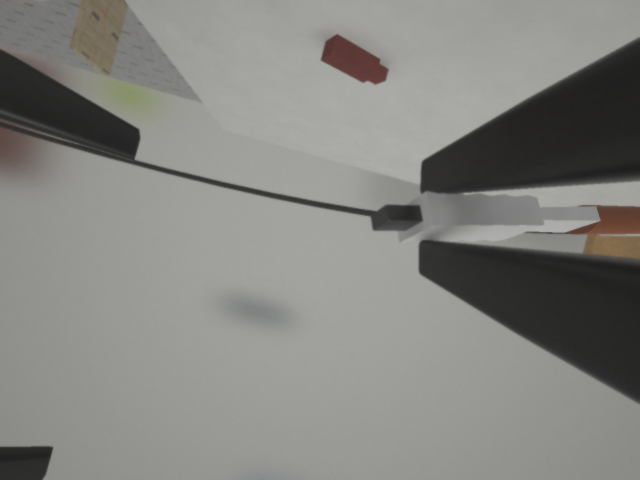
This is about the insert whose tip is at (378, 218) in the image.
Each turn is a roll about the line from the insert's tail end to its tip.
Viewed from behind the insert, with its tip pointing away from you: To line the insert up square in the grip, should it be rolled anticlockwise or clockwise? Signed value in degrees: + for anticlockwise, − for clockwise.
+19

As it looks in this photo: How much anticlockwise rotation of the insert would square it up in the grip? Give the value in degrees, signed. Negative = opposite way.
-19

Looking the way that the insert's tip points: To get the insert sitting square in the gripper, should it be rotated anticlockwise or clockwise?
anticlockwise
